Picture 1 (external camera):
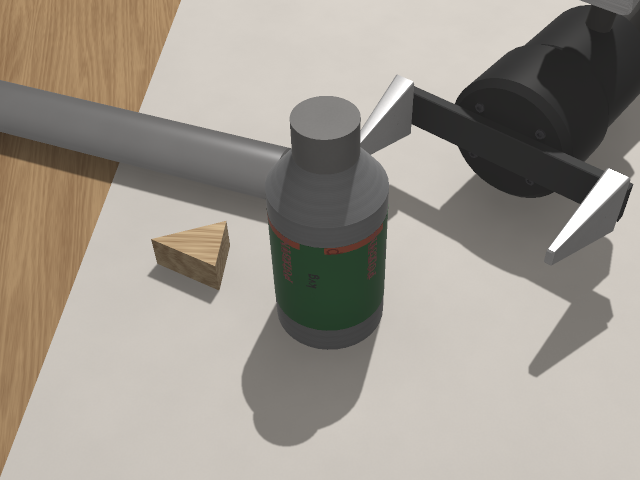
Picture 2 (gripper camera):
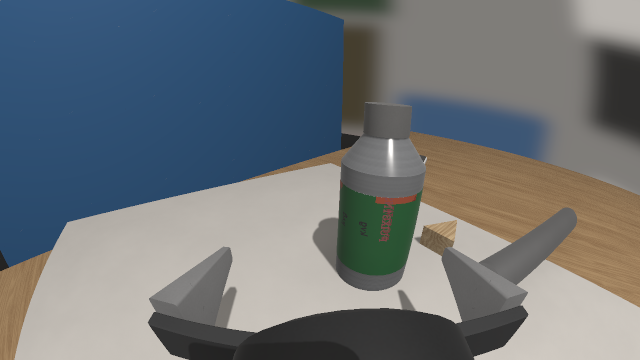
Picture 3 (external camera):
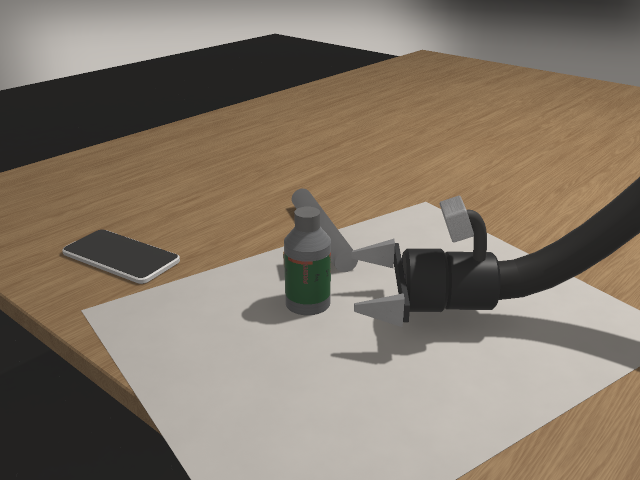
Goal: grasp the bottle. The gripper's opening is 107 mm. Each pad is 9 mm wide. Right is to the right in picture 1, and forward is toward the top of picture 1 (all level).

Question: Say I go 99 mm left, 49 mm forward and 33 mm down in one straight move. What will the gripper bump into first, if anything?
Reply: The solid steel rod
